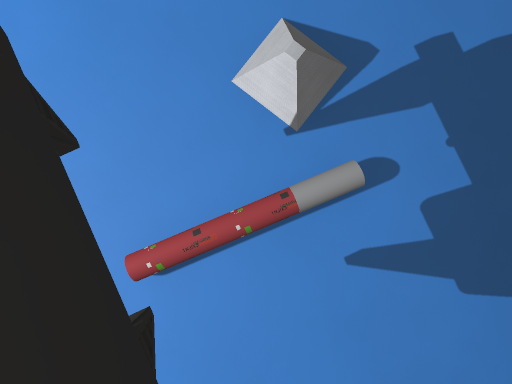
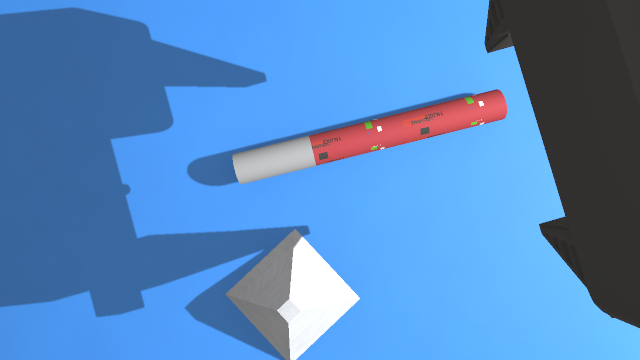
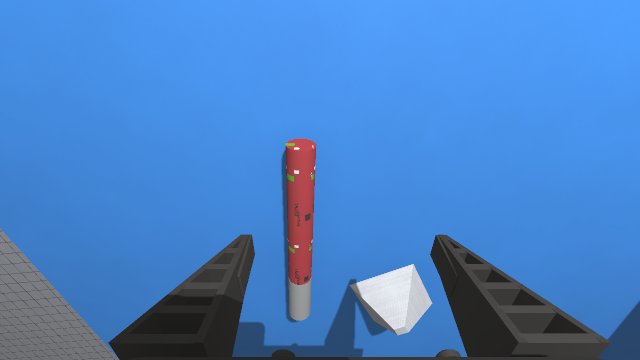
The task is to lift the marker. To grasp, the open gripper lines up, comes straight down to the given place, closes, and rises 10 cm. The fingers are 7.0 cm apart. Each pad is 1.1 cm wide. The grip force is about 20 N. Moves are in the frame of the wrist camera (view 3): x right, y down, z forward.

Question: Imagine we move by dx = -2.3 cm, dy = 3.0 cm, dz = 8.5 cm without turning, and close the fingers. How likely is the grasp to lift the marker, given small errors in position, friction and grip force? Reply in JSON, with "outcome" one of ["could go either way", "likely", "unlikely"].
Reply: {"outcome": "likely"}
